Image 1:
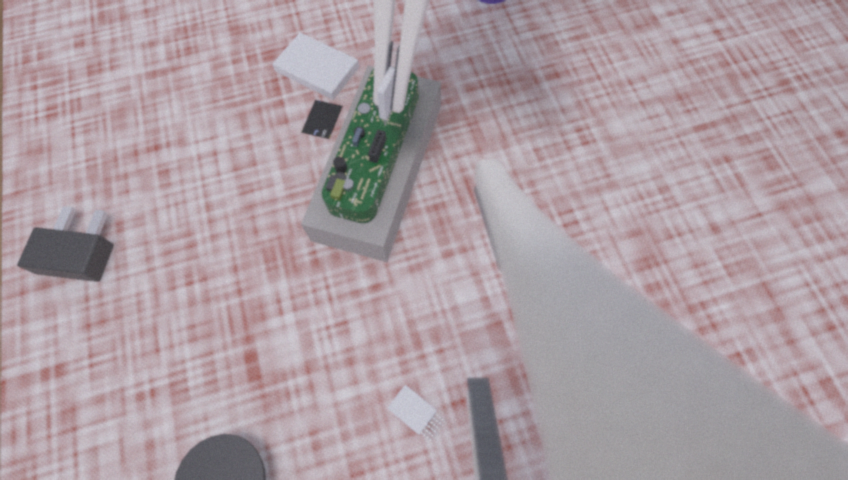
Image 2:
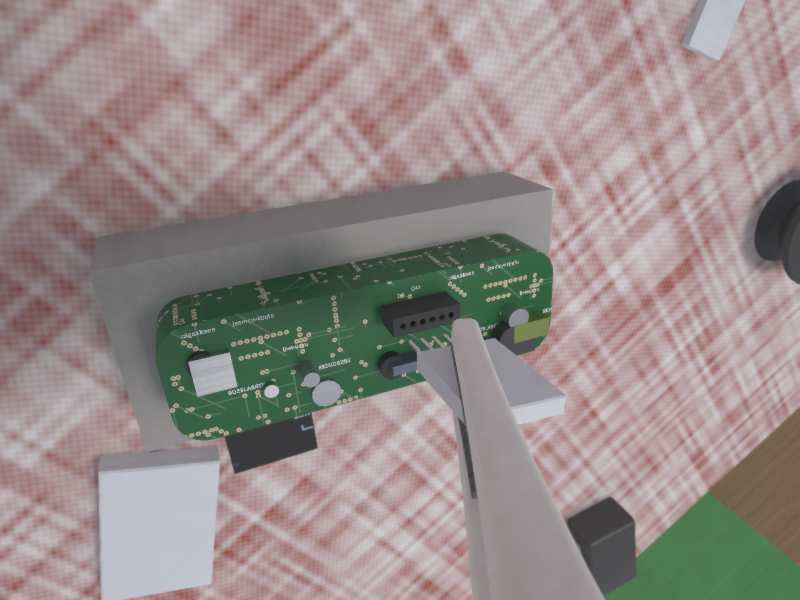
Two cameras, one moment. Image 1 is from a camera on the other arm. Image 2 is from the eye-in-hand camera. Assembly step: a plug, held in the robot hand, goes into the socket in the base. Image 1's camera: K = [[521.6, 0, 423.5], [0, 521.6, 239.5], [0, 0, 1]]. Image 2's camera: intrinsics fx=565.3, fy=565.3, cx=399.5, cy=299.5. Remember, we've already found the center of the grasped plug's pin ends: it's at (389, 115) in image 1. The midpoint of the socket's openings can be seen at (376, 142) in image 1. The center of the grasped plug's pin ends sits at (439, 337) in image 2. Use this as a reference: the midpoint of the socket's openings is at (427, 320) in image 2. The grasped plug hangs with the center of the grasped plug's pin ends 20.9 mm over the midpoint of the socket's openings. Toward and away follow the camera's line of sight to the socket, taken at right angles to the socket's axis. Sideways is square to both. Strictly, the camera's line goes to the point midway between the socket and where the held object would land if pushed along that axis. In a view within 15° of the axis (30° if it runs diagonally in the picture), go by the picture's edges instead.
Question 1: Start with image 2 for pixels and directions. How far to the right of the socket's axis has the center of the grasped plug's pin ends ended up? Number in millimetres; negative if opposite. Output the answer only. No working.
-0.7
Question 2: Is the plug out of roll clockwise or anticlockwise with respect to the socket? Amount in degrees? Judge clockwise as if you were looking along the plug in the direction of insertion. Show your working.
Across its tip, its midline runs from (408, 342) to (469, 331)
Matched to the socket, that would run from (408, 344) to (469, 329)
So it's rolled about 5° clockwise
=> clockwise, 5°
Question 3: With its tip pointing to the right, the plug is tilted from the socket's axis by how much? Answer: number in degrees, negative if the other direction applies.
-1
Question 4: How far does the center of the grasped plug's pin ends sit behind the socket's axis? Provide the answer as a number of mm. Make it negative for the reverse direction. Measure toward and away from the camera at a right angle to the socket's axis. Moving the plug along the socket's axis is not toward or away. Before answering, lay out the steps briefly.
Image 2: tip at (439, 337), socket at (427, 320)
Image 1: tip at (389, 115), socket at (376, 142)
Let g be the gap along the axis, d the offset away from image 2's camera, and s the offset to the right in image 2
s ≈ -0.7 mm
In image 2 it looks 4.0 mm out along the axis: 0.58 g + 0.82 d = 4.0
In image 1 it looks 9.6 mm across the axis (right is positive): -0.99 d + 0.14 s = 9.6
Solving: g = 20.7 mm, d = -9.8 mm
=> -9.8
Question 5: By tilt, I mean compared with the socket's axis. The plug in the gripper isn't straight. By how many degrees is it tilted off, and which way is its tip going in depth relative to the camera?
2°, tip away from the camera
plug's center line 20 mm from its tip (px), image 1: (387, 92)
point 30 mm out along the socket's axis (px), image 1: (370, 111)
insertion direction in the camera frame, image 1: [0.02, 0.38, 0.93]
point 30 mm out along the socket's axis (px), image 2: (489, 383)
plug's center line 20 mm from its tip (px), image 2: (488, 384)
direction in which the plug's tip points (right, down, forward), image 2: [-0.36, -0.34, 0.87]
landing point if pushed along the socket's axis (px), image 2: (401, 297)
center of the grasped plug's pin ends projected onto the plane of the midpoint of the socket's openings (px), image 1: (392, 136)
